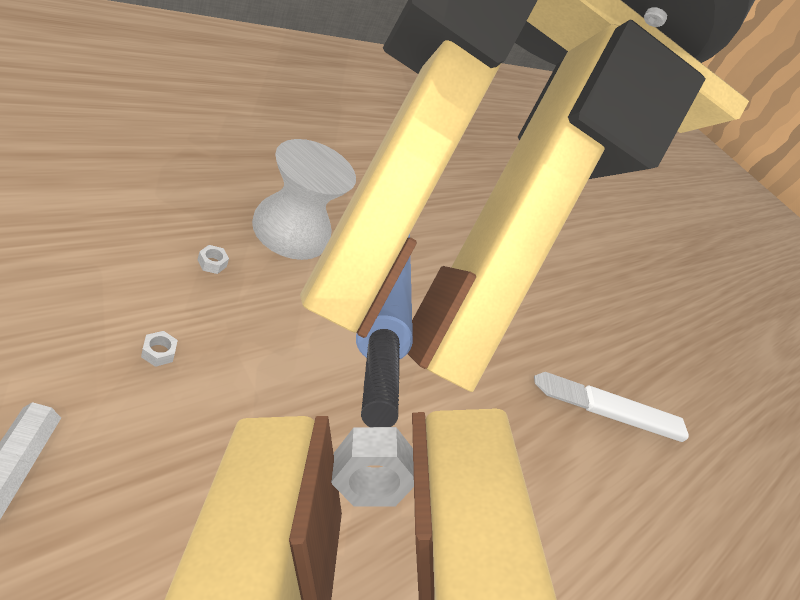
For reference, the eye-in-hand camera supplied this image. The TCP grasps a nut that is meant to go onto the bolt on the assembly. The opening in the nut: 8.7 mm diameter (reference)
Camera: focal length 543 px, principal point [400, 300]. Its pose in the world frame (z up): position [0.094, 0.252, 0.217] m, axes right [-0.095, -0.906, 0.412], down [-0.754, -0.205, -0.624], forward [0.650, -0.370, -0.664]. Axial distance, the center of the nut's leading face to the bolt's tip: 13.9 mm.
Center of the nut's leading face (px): [375, 451]
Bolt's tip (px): [379, 416]
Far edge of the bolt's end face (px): [378, 430]
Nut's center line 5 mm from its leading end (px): [374, 473]
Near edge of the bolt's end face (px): [380, 401]
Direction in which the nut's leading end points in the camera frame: [-0.02, -0.55, 0.84]
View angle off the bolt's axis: 41 deg
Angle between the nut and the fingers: 6 deg
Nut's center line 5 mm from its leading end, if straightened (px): [373, 472]
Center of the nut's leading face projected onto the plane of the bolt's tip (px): [378, 401]
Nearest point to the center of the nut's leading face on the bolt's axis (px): [376, 467]
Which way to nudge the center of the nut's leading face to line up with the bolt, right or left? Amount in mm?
Right, 0.4 mm
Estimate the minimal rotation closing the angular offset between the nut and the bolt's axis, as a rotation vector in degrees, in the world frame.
[0, 4, -3]
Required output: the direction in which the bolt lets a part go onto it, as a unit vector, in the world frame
[0.93, -0.23, -0.28]
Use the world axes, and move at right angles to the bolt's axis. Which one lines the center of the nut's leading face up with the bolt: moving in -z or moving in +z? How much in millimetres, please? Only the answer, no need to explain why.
-z, 3.3 mm
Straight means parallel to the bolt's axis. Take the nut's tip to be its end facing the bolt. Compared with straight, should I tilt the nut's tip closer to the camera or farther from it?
Farther from the camera.
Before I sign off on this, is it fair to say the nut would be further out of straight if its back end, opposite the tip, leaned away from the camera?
Yes
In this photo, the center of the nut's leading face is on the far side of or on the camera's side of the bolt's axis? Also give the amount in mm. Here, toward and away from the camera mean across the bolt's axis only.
Camera's side, 3.8 mm
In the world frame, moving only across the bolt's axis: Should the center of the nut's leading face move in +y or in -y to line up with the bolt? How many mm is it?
-y, 1.5 mm
